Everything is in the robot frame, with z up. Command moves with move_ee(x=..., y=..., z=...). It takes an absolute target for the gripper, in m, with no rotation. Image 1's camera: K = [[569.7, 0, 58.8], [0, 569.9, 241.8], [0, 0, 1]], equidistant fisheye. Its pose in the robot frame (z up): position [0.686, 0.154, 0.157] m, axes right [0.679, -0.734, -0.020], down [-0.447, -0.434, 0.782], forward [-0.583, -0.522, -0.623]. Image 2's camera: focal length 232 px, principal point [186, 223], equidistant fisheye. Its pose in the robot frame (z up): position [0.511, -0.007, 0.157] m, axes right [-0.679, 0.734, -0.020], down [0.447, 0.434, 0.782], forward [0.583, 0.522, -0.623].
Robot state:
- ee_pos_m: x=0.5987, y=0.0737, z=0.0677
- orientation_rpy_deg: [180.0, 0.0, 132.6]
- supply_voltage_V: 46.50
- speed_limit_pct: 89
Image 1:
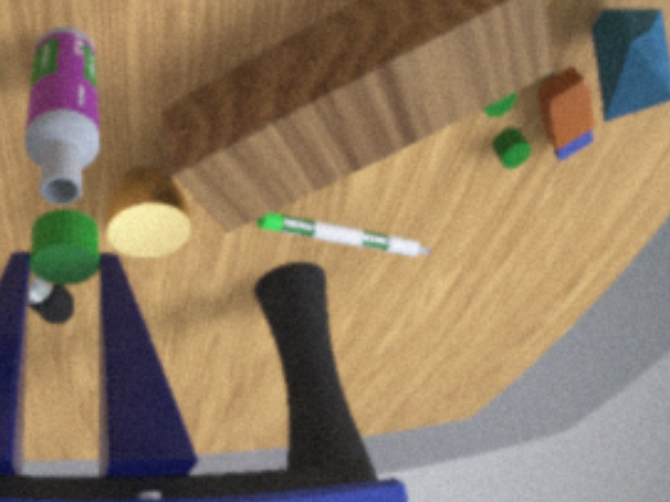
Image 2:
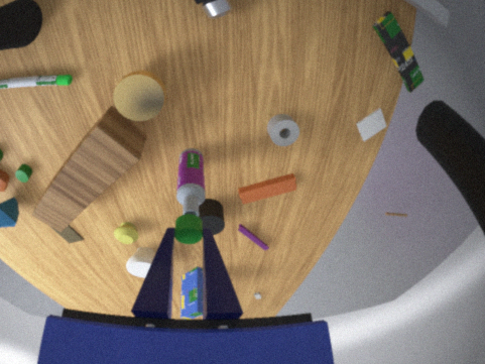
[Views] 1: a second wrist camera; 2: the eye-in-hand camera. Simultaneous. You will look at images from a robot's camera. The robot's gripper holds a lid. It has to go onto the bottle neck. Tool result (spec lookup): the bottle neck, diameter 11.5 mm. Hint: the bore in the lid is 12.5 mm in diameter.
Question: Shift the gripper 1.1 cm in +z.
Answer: move_ee(x=0.5987, y=0.0737, z=0.0787)

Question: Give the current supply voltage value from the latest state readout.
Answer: 46.50 V
